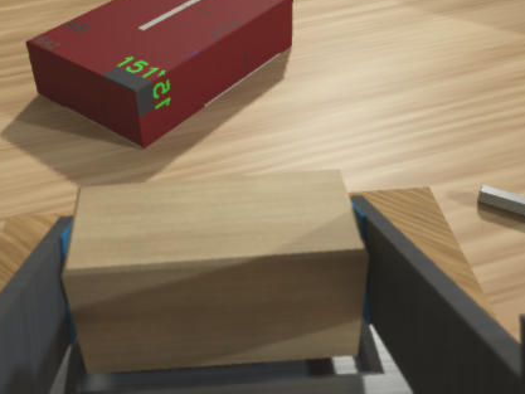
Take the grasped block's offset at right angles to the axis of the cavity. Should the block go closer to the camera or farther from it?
Farther
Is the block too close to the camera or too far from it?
Too close
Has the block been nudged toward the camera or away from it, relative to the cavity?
Toward it
